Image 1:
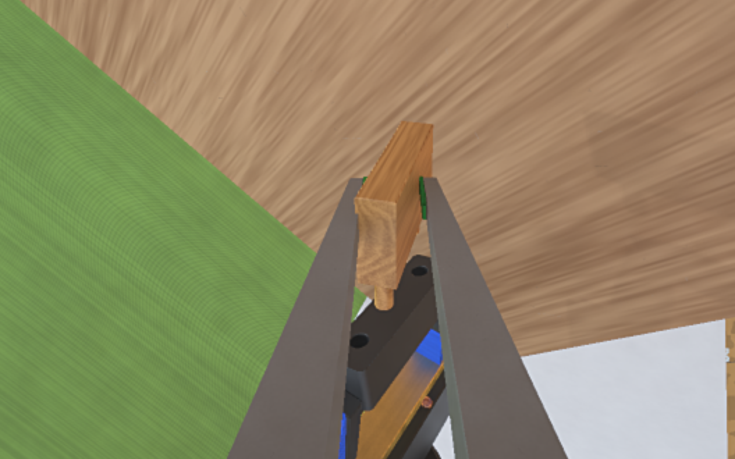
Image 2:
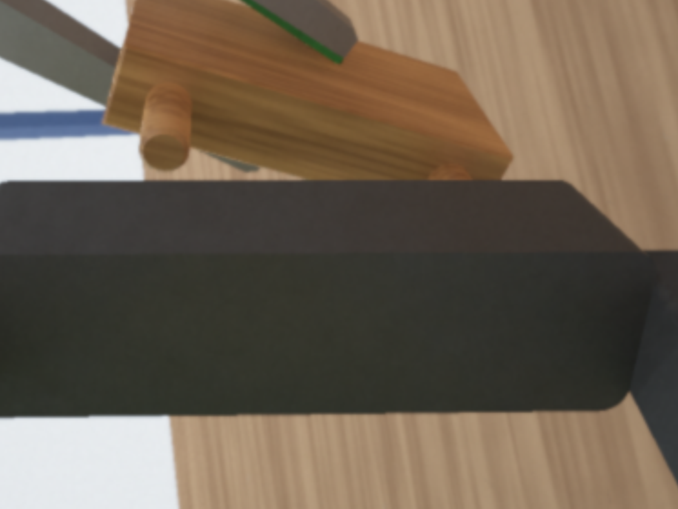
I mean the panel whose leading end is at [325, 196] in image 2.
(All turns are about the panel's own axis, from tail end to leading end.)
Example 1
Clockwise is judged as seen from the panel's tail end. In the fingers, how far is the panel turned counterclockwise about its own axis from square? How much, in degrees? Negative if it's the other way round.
-15

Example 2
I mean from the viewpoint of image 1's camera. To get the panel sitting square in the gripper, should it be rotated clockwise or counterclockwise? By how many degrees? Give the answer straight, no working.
counterclockwise, 15°
